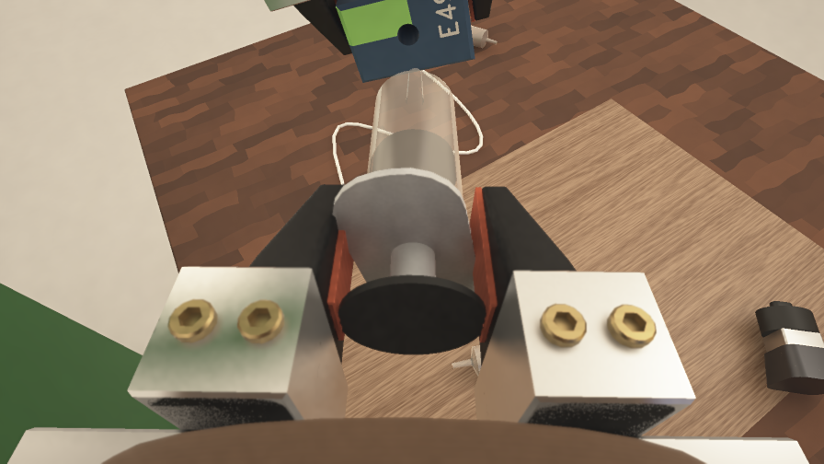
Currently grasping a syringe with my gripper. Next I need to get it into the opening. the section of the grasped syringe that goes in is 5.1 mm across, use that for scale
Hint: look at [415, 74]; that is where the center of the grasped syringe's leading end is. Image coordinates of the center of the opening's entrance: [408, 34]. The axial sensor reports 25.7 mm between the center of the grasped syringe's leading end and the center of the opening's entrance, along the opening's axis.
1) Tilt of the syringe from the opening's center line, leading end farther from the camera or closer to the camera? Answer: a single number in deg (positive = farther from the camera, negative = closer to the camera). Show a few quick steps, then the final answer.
If it were straight, the syringe would be seen about 29° from end-on
It's seen about 29° from end-on
Its rear end leans 29 - 29 = 0°
So: 0
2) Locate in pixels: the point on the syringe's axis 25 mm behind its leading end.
[414, 123]
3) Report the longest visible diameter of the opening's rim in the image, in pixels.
22
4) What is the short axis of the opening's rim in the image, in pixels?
22
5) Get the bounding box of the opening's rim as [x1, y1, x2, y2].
[397, 23, 419, 45]
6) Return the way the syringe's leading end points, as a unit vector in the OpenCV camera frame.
[0.01, -0.77, 0.64]
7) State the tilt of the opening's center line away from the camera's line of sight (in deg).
25
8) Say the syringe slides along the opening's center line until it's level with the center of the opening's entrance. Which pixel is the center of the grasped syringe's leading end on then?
[415, 35]
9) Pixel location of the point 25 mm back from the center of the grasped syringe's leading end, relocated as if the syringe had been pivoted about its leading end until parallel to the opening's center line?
[414, 123]
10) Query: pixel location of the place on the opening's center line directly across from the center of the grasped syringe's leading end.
[406, 73]
